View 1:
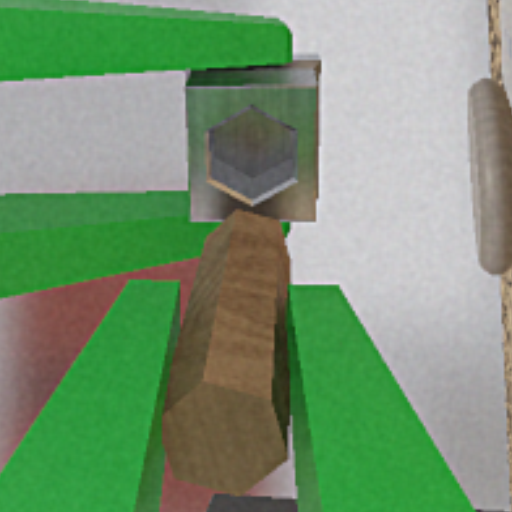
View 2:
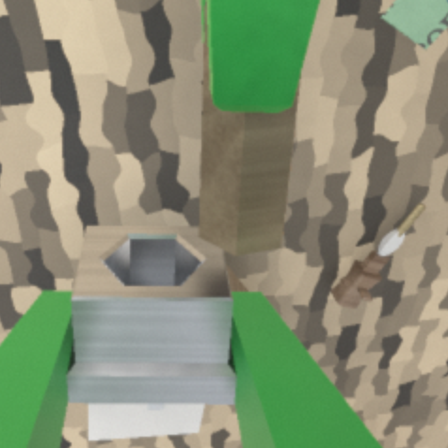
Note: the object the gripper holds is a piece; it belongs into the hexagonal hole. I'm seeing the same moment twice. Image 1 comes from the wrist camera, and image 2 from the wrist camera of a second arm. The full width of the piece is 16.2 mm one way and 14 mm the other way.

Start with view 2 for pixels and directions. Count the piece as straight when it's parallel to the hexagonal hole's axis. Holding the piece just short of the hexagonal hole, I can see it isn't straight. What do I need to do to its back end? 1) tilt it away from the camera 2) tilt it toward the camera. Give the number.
1
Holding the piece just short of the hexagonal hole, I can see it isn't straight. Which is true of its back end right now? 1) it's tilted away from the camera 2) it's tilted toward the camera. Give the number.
2
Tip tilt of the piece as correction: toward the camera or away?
As correction, the tip should be tilted 2° toward the camera.
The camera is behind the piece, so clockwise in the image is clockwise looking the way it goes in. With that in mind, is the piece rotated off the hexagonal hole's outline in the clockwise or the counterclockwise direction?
It's rotated off in the counterclockwise direction.
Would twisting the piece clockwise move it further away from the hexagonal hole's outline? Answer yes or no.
No
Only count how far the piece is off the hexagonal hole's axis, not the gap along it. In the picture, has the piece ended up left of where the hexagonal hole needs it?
No
